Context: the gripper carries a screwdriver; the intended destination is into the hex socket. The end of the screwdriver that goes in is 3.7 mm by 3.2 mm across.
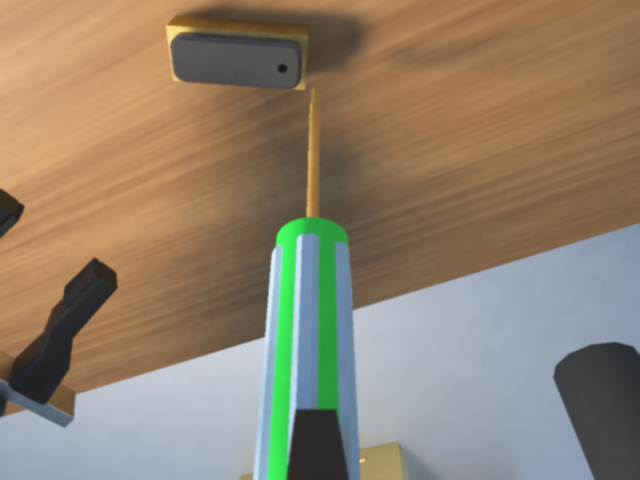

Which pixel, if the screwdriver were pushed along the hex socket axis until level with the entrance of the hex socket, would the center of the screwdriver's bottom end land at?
(315, 89)
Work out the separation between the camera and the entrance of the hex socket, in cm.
20.5 cm
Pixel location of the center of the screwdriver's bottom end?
(314, 91)
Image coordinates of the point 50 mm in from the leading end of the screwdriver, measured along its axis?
(313, 176)
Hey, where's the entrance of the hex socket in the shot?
(282, 68)
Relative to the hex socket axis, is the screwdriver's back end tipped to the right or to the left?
Right
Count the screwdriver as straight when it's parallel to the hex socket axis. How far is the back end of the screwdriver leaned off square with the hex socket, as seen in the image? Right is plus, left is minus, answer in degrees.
2°
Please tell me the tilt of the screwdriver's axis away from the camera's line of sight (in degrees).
33°
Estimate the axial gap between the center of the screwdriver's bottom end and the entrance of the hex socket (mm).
2.2 mm
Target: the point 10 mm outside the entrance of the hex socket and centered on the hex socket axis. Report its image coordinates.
(280, 78)
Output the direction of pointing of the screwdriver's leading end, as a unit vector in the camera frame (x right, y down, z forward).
[0.00, -0.76, 0.65]
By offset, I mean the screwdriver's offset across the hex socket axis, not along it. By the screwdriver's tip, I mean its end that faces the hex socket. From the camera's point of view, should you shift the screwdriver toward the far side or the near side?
The near side
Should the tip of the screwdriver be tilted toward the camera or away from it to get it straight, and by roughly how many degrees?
Away from the camera, 10°
